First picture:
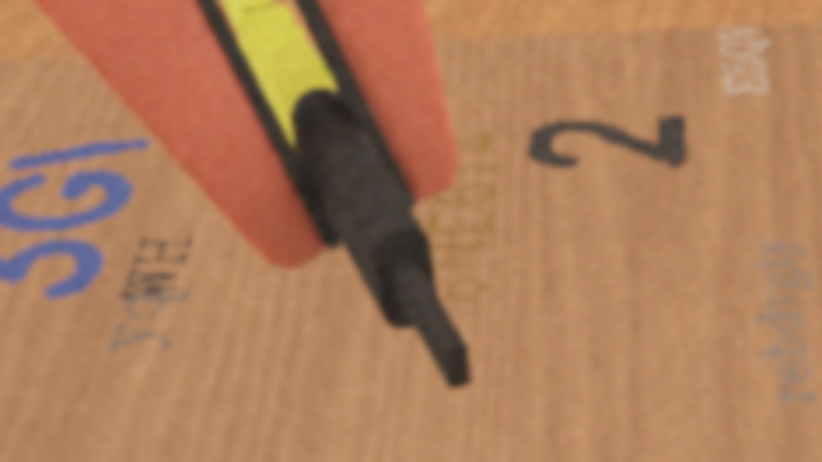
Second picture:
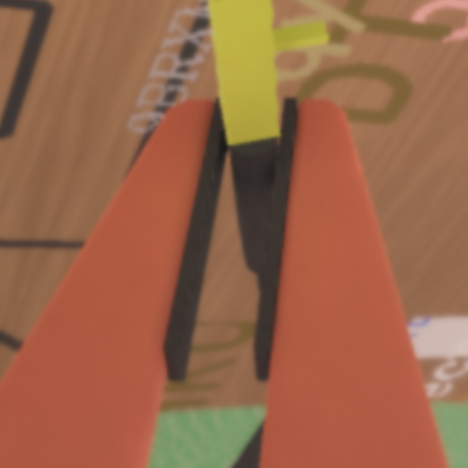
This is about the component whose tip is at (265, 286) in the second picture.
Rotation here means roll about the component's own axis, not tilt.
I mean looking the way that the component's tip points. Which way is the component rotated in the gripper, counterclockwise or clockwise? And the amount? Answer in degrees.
counterclockwise, 14°
